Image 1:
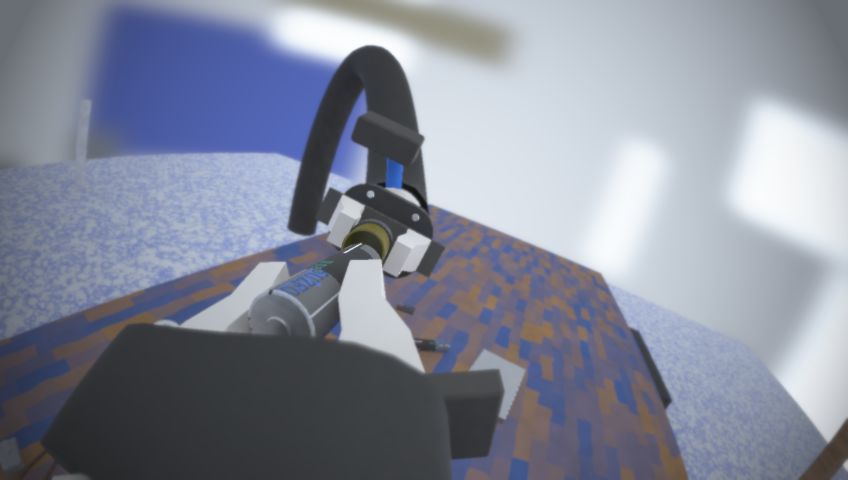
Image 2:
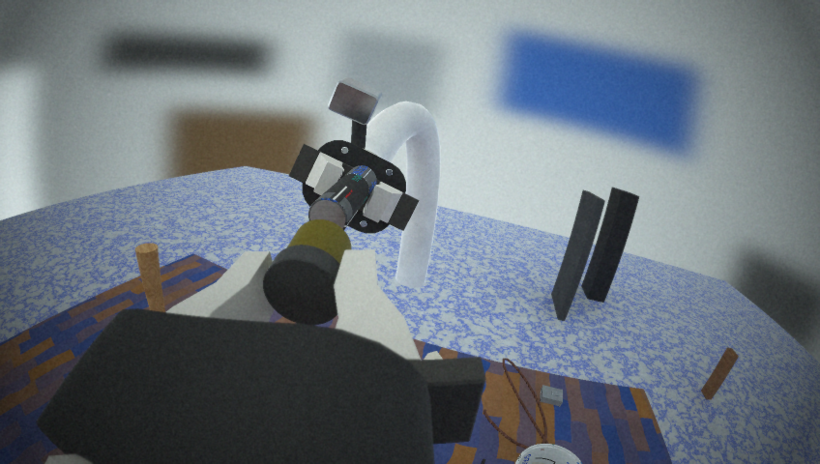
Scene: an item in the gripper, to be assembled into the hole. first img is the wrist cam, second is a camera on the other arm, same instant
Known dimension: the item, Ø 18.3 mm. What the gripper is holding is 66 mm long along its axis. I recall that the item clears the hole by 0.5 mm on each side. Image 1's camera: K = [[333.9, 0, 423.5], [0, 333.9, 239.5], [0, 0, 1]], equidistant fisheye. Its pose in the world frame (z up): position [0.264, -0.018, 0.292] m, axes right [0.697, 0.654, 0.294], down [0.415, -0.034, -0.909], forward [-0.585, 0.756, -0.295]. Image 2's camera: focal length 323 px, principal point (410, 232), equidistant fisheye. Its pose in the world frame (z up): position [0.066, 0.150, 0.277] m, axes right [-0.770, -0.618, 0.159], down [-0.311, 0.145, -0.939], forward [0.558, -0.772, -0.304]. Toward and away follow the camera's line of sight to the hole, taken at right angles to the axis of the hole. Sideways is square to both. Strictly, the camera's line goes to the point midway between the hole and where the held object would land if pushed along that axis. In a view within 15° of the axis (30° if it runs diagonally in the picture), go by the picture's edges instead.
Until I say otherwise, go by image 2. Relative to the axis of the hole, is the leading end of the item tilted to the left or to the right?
left

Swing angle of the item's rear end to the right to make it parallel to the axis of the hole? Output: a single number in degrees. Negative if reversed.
-7
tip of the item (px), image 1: (360, 265)
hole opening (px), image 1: (362, 250)
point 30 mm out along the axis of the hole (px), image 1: (349, 265)
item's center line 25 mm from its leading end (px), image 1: (338, 282)
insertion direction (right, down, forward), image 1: [-0.01, -0.16, 0.99]
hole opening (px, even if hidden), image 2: (322, 245)
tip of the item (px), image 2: (327, 218)
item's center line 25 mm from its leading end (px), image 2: (343, 200)
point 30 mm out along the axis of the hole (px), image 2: (337, 212)
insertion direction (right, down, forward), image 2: [0.02, 0.45, -0.89]
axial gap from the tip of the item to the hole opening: 24.1 mm
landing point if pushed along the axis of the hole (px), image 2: (313, 245)
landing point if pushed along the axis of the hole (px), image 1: (369, 253)

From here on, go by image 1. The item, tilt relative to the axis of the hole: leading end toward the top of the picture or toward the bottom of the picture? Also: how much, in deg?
0°
